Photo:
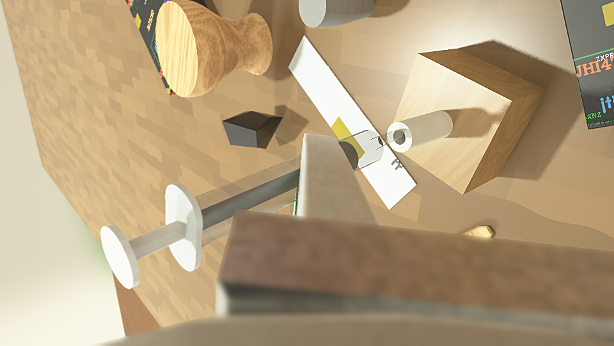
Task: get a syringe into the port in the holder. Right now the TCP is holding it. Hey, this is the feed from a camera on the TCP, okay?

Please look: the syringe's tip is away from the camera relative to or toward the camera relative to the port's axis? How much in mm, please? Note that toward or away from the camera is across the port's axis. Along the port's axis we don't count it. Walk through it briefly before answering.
Leading end at (399, 133), port at (399, 137)
Gap along the axis ≈ 0.8 mm
Pushed straight in, it lands at (400, 132)
Its miss has a component of 2.6 px toward the camera
Scale that way ≈ 2.11 px/mm
Offset = 2.6 / 2.11 = 1.2 mm
Final answer: Toward, 1.2 mm
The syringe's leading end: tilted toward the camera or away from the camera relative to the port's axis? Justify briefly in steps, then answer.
Leading end at (399, 133)
50 mm back along its center line: (306, 174)
If it were straight, that would be at (296, 164)
The difference has a component of 6.4 px toward the camera
At about 2.0 px/mm, that's 6.4 / 2.0 = 3.2 mm
Its tail end leans asin(3.2 / 50) = 4° that way, so its leading end points away from the camera
Final answer: Away
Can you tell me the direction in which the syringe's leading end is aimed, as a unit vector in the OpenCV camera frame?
[0.69, -0.30, 0.65]
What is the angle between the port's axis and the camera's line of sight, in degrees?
40 deg
